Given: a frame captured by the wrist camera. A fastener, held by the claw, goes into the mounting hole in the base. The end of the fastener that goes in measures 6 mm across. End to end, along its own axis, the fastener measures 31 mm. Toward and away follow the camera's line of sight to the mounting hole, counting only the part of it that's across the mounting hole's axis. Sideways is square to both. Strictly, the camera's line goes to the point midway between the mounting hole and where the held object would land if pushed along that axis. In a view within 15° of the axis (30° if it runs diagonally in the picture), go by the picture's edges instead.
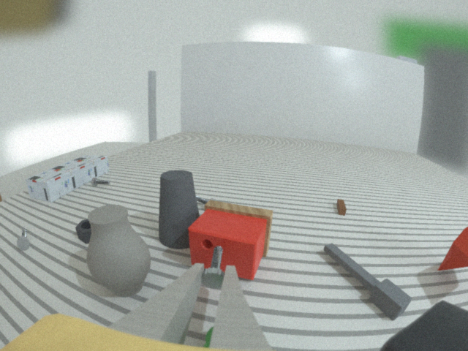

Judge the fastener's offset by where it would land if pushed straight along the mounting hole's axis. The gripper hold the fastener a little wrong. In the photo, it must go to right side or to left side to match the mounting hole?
Left side
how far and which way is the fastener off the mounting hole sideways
8.2 mm right
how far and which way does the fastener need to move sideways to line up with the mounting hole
8.2 mm left
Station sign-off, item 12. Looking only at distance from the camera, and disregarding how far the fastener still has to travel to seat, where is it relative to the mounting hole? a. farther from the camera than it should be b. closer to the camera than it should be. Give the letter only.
b
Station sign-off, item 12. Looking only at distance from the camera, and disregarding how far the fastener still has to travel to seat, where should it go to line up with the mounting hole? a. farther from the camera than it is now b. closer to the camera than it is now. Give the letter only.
a
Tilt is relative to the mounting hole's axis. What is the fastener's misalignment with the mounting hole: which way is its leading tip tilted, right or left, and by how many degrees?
Left, 15 degrees
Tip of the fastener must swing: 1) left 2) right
2
